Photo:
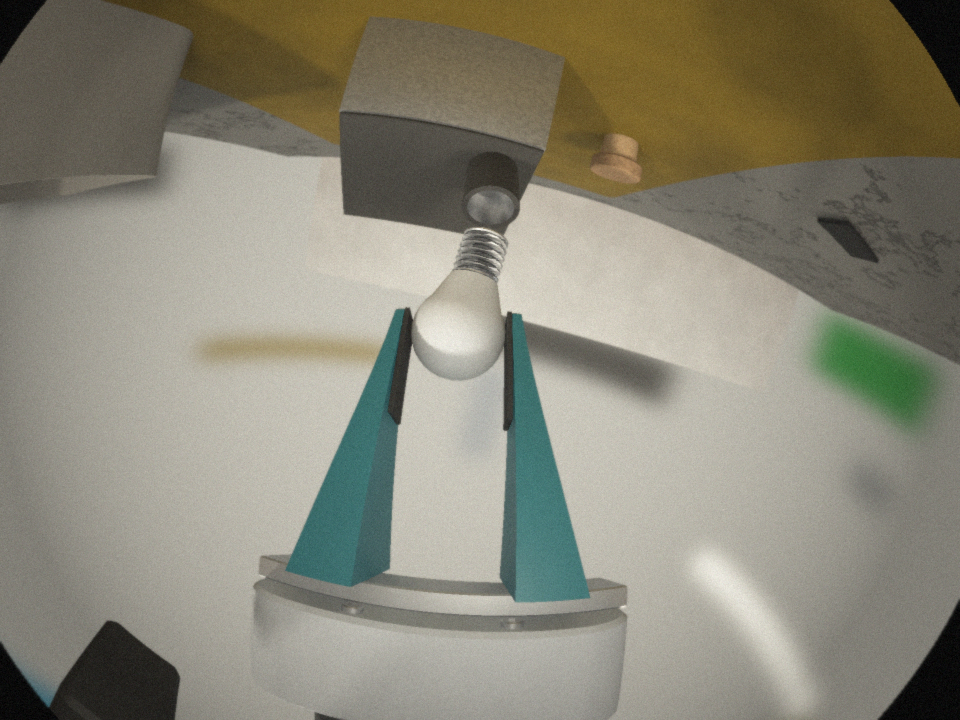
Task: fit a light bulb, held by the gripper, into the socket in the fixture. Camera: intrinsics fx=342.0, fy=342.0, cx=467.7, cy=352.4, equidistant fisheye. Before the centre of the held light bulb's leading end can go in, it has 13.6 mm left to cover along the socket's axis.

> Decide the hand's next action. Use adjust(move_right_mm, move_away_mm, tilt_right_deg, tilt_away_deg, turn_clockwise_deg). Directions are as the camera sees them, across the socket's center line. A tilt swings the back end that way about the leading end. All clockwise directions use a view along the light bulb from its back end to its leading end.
adjust(1.0, -2.4, 12, -17, 0)
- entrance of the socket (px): (490, 208)
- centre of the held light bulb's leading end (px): (486, 237)
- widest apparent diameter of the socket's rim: 47 px
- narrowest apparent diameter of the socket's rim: 34 px
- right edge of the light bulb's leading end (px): (507, 242)
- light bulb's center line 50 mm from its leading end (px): (446, 372)
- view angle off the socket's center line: 42 degrees
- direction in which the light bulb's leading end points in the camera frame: [0.27, -0.96, 0.10]
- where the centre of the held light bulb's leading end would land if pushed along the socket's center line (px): (487, 212)
